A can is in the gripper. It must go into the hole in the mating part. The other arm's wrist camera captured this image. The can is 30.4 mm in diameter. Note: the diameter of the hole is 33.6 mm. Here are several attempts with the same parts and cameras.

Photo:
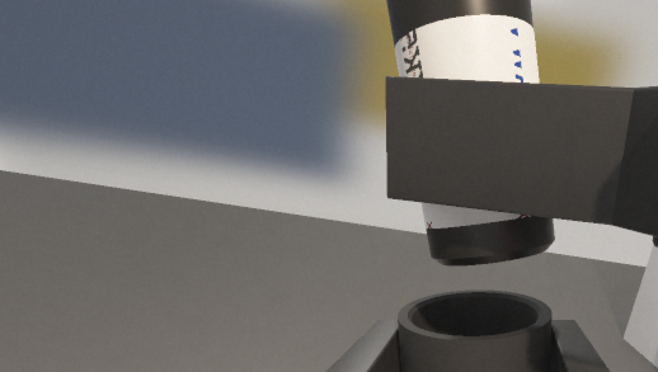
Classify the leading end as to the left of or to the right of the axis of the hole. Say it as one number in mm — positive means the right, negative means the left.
4.9

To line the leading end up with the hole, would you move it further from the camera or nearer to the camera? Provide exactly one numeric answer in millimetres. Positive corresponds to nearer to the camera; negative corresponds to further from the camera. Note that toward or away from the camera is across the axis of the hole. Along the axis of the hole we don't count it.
-4.6

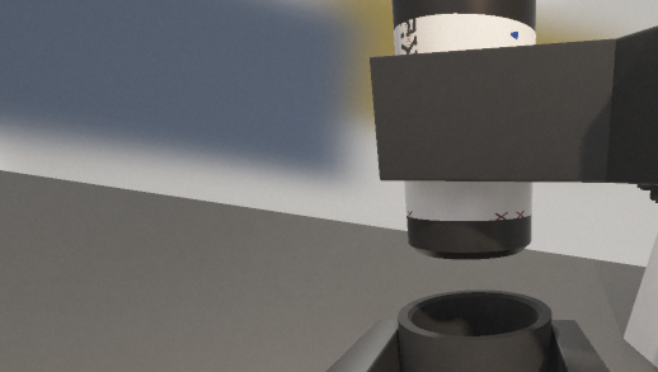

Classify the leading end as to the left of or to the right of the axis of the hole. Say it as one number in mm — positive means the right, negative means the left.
-0.9

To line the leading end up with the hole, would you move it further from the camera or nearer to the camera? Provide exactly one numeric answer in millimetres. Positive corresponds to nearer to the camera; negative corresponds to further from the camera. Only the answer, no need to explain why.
-1.3

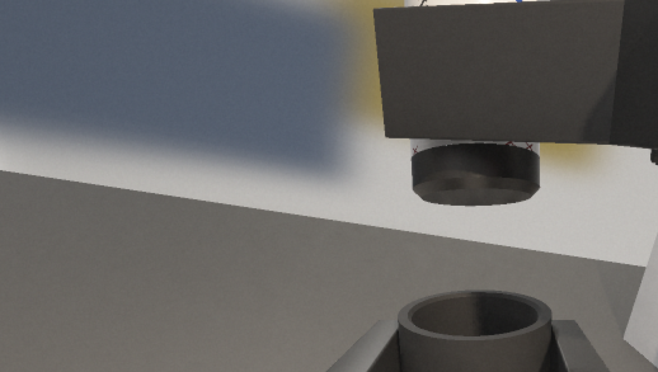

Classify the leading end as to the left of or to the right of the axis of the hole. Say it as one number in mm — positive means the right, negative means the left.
1.0

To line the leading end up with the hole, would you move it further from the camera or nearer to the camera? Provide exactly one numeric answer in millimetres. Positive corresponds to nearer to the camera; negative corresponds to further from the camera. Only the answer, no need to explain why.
-2.1

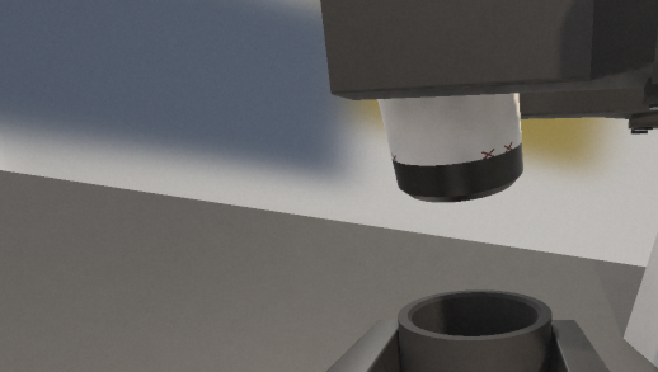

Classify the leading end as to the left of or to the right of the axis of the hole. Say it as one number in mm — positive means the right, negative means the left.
-2.6

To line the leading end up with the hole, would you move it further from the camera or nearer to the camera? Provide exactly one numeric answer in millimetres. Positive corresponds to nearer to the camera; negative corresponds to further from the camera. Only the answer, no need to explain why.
1.0

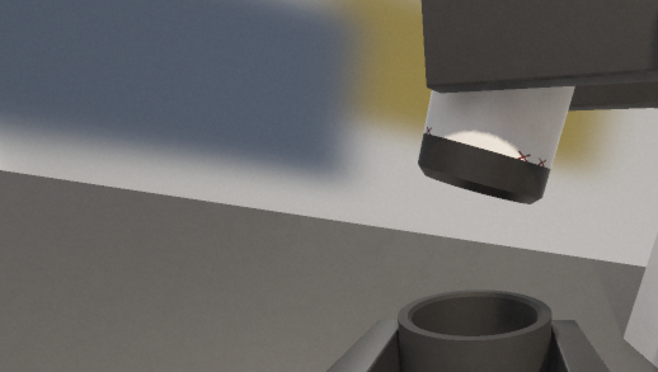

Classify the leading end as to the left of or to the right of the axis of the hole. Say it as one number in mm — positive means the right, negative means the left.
1.5

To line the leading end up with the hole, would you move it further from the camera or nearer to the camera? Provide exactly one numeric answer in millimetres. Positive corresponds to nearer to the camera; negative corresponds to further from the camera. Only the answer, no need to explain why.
-2.0

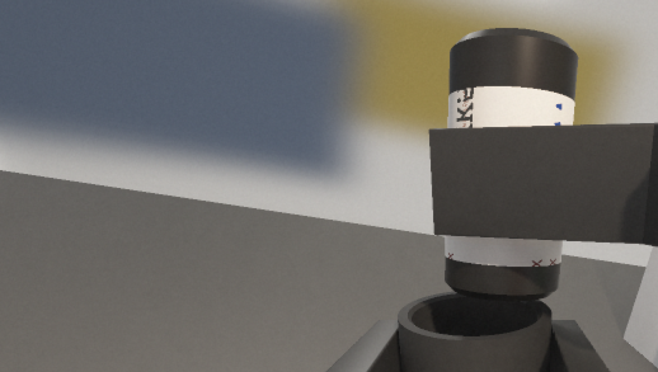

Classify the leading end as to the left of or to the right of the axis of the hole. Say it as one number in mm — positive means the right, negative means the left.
7.0

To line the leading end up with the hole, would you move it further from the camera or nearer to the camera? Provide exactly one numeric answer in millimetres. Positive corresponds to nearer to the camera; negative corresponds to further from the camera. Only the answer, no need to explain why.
2.6

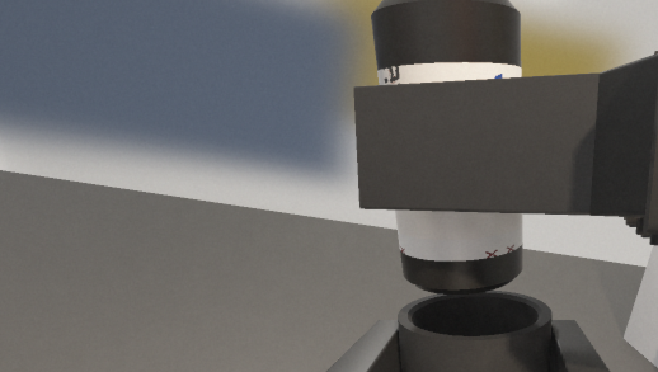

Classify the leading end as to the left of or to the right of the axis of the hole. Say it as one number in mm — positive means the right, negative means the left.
-2.8

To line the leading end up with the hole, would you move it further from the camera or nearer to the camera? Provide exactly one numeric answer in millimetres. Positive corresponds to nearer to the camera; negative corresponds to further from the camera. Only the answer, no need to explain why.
-0.4
